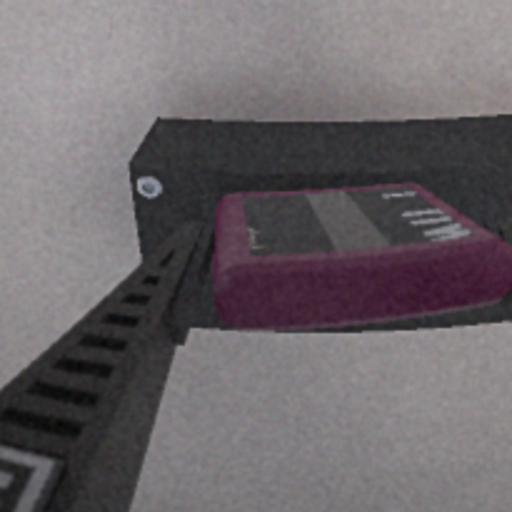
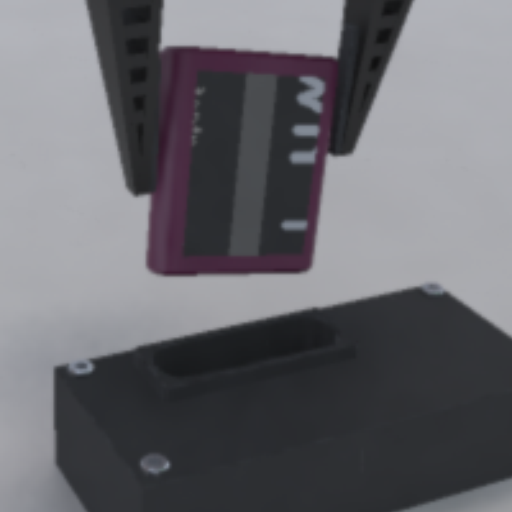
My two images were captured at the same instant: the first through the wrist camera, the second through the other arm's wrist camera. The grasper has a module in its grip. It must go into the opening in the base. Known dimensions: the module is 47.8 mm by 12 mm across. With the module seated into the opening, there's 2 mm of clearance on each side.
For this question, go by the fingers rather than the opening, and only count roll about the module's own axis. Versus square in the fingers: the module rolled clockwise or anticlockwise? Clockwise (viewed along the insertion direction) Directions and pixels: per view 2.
Anticlockwise

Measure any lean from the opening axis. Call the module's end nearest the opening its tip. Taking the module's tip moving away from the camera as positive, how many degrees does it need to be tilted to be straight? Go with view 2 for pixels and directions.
19°

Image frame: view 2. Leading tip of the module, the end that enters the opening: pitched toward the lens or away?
Toward the lens
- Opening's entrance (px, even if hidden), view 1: (318, 235)

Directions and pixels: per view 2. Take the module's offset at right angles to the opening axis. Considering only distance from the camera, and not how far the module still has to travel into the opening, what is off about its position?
It is too far from the camera

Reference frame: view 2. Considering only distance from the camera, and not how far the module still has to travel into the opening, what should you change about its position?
Move it closer to the camera
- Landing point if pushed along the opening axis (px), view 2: (225, 316)
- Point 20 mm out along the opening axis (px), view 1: (317, 281)
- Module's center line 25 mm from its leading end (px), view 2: (240, 171)

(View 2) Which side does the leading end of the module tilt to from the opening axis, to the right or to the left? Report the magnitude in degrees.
Right, 1°

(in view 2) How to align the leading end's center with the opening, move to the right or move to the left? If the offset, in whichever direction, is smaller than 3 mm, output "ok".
Right

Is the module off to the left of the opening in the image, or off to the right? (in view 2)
It's off to the left.
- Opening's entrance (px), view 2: (247, 344)
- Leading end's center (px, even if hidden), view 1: (323, 213)
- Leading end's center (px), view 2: (230, 272)
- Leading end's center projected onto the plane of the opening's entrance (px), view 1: (324, 185)
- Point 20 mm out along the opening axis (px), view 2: (256, 274)

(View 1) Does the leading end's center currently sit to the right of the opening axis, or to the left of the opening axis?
Right

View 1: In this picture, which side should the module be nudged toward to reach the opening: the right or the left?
It should be nudged toward the left.
